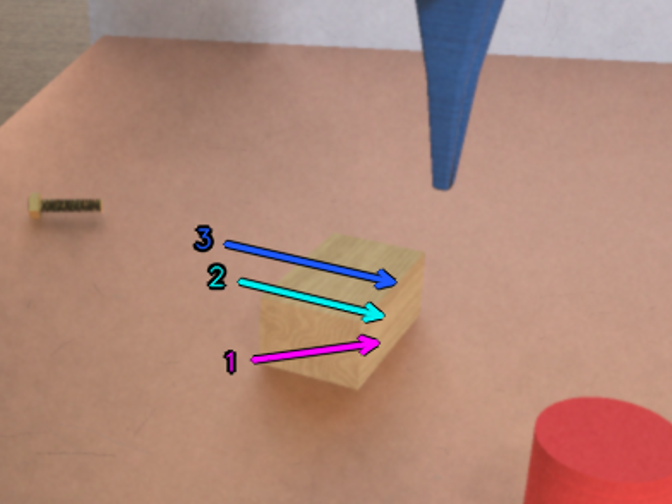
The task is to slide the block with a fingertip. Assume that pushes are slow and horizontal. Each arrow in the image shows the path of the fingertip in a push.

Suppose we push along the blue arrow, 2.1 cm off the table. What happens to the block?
It slides, and turns clockwise by about 45° (seen from above).
